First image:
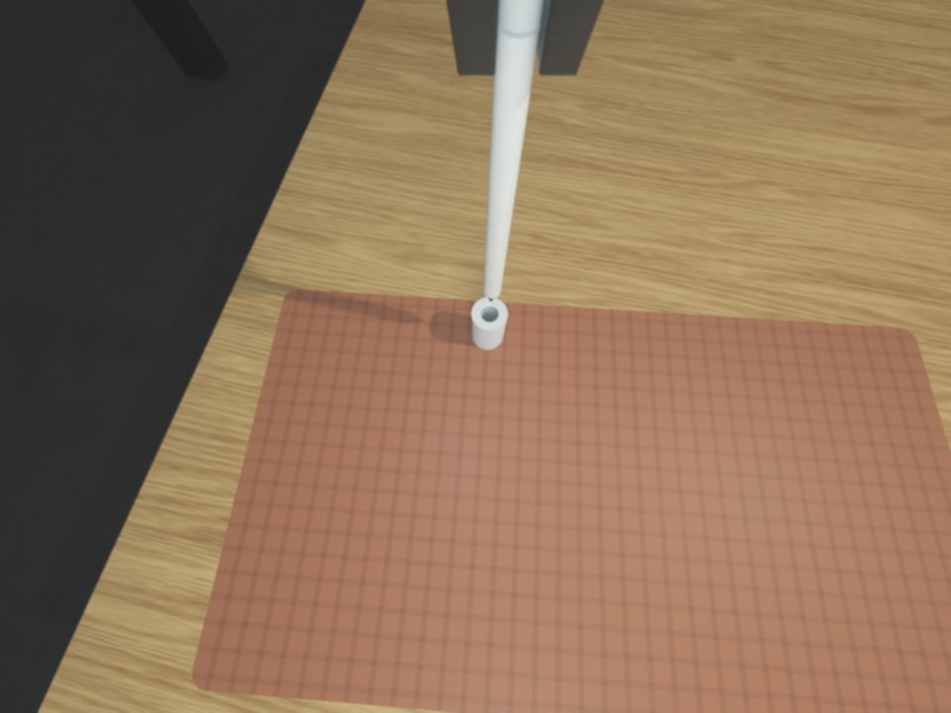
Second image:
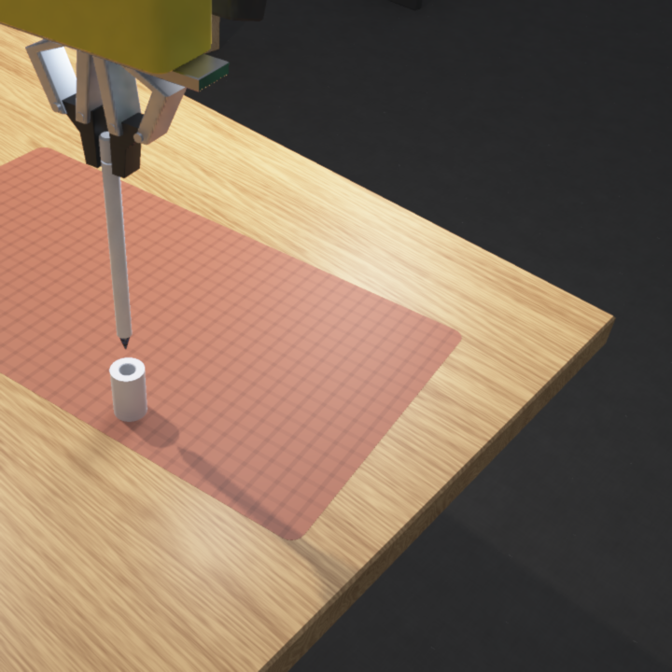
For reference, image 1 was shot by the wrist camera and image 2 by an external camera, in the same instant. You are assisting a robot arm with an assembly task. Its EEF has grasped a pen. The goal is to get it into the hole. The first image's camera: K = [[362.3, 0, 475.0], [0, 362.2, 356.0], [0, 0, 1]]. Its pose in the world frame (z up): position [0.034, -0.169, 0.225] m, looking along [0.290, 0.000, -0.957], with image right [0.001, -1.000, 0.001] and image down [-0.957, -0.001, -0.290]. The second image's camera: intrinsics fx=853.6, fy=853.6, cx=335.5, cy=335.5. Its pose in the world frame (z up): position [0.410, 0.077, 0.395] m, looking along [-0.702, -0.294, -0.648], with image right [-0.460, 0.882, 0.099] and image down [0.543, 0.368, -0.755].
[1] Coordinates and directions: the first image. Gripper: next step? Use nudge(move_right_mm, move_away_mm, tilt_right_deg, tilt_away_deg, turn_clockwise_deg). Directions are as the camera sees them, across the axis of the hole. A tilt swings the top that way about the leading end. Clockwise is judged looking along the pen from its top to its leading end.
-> nudge(0.0, 0.1, 0, 0, 0)
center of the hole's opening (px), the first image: (489, 313)
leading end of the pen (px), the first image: (490, 301)
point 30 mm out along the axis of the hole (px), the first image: (491, 288)
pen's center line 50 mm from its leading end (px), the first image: (496, 246)
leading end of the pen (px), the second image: (125, 349)
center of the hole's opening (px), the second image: (127, 369)
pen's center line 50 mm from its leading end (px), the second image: (120, 281)
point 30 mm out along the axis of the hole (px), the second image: (124, 331)
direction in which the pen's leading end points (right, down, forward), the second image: [-0.10, 0.76, 0.65]
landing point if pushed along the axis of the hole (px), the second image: (127, 369)
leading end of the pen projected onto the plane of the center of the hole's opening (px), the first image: (489, 313)

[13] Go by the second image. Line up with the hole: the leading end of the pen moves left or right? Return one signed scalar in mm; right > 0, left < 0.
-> 0
